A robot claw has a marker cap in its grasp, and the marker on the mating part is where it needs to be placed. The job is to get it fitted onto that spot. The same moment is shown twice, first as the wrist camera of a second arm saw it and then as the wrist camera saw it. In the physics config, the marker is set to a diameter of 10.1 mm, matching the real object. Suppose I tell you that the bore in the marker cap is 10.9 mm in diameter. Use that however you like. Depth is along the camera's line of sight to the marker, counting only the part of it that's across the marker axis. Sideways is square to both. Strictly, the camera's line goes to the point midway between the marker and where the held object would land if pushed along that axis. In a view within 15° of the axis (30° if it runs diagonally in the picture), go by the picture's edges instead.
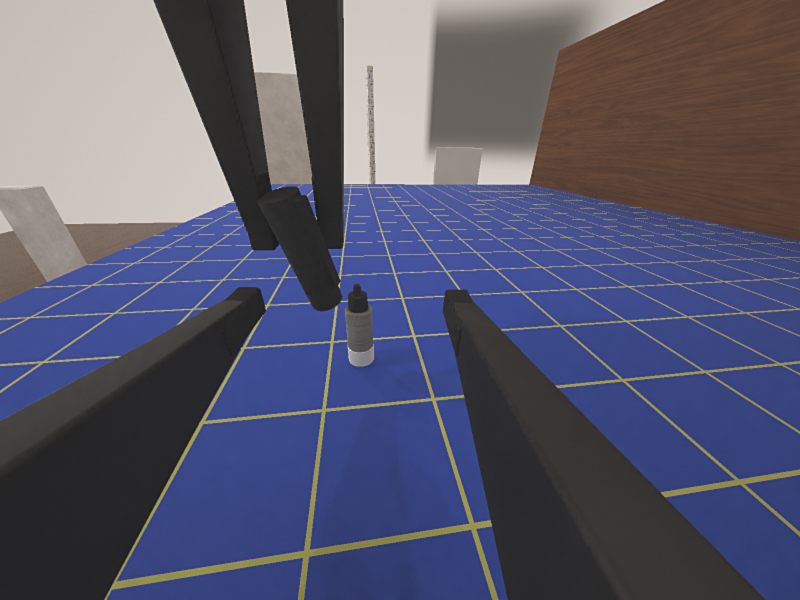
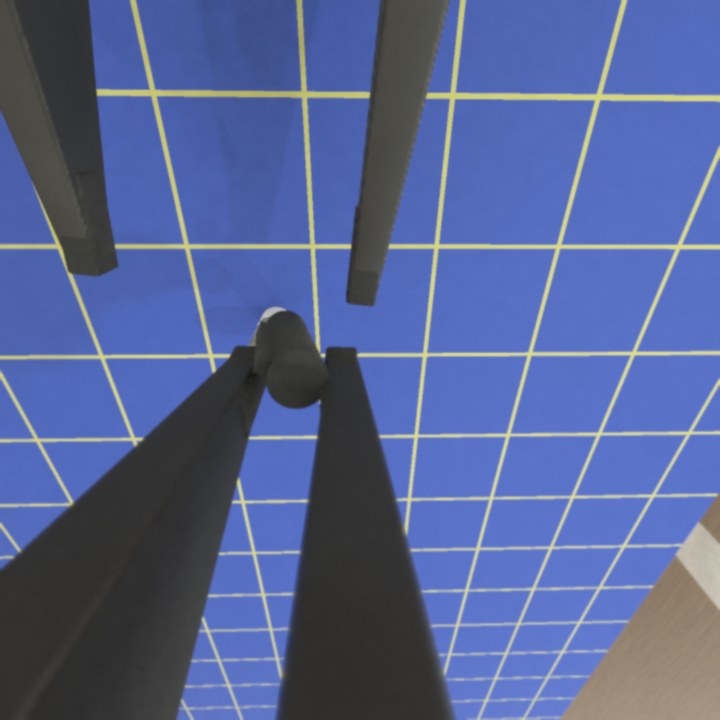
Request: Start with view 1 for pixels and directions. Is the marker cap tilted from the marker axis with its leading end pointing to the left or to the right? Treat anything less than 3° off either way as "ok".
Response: Right

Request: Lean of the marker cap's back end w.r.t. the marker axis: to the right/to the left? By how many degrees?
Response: Left, 13°

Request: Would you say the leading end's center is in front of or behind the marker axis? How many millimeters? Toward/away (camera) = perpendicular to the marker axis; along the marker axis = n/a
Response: In front, 16.8 mm

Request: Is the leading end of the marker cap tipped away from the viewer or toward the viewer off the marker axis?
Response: Away

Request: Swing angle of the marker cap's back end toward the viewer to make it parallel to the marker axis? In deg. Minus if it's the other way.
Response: -11
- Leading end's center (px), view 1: (327, 300)
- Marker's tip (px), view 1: (356, 285)
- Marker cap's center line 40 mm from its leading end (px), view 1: (284, 208)
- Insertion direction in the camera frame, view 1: [-0.02, 0.88, 0.48]
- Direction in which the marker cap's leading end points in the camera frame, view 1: [0.17, 0.73, 0.66]
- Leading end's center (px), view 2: (285, 330)
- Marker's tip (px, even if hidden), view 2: (256, 375)
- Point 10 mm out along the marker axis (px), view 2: (249, 392)
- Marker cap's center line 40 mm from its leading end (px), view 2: (296, 373)
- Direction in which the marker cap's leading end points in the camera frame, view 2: [-0.24, -0.31, 0.92]
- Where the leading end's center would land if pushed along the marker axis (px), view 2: (286, 327)
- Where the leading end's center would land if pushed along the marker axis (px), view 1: (327, 304)
